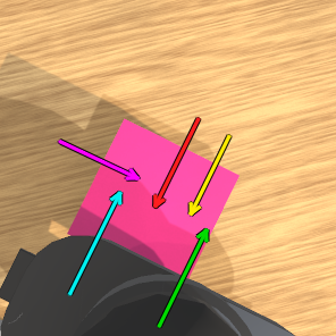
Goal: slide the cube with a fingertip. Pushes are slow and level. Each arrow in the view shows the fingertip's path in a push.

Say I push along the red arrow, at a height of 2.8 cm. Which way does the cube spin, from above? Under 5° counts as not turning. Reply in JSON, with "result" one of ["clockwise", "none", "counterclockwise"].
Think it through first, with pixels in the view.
The push goes from [198, 119] to [155, 206].
In the view, it goes mostly down.
The center of mass is at [153, 206].
The push's line passes through the center of mass.
Pushing down, through the center of mass, slides it with almost no turn.
Answer: {"result": "none"}
